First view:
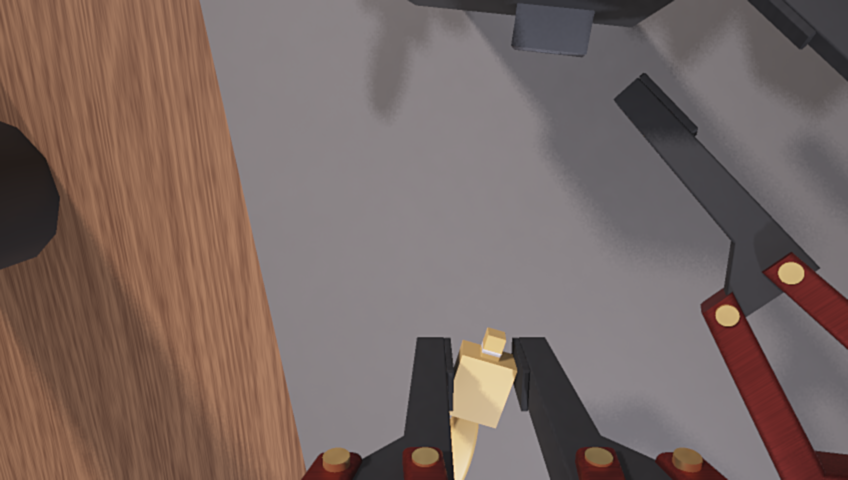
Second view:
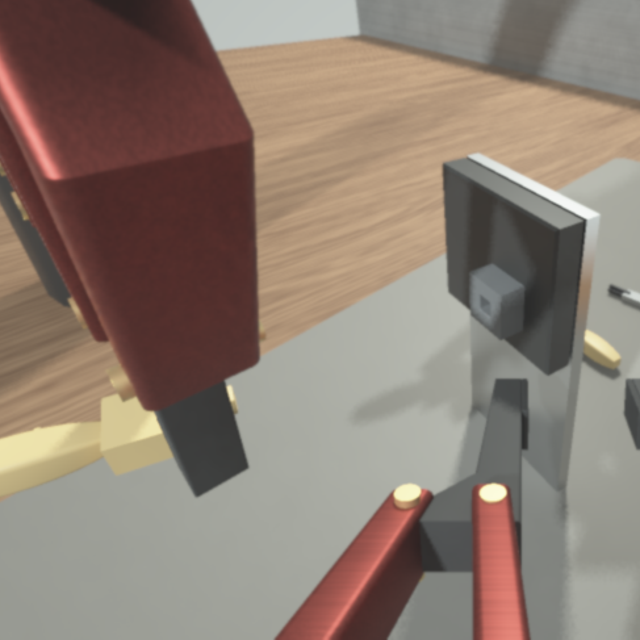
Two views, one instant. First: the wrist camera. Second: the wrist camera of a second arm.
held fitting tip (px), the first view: (496, 333)
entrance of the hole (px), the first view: (548, 51)
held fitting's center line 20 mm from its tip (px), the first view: (473, 400)
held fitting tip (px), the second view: (234, 399)
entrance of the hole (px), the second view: (484, 306)
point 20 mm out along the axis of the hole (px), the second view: (423, 331)
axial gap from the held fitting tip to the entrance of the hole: 0.0667 m
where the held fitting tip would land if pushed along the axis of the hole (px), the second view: (483, 299)
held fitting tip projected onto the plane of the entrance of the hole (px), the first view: (544, 51)
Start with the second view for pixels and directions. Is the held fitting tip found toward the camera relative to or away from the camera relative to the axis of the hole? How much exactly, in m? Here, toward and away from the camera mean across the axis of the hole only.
0.0005 m toward
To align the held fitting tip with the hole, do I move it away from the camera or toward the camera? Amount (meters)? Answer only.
0.0005 m away
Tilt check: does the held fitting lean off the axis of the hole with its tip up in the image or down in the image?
down
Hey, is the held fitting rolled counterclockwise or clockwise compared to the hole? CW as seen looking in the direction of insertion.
clockwise
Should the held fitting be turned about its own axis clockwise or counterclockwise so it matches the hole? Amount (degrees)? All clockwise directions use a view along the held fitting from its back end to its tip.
7 degrees counterclockwise
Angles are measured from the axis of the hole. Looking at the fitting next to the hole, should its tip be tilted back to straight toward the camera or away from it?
Its tip should be tilted back away from the camera.
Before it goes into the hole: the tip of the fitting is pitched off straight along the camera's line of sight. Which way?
Toward the lens
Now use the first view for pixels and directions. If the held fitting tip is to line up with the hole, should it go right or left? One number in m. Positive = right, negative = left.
0.0009
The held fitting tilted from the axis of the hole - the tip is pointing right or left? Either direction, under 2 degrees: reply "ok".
right
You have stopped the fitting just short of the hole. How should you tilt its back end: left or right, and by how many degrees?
Right, 9°
